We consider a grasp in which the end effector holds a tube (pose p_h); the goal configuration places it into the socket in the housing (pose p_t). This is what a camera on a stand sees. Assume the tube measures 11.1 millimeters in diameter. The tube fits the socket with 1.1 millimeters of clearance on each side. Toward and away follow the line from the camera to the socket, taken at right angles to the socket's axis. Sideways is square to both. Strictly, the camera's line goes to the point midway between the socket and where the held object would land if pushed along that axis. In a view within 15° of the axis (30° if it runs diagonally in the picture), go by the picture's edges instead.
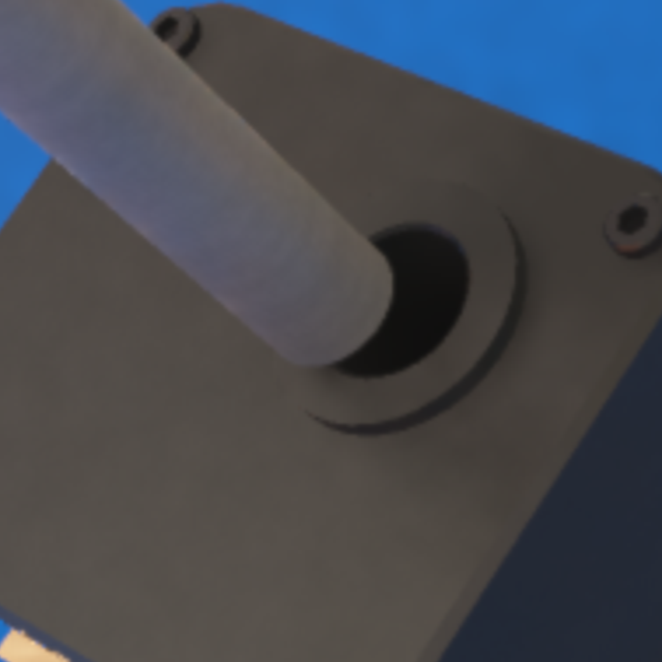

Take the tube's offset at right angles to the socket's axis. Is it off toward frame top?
No

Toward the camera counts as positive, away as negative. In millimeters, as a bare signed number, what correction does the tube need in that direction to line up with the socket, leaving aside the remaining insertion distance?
1.4

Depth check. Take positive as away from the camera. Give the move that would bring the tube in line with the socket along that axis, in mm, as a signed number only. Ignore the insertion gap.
-1.4
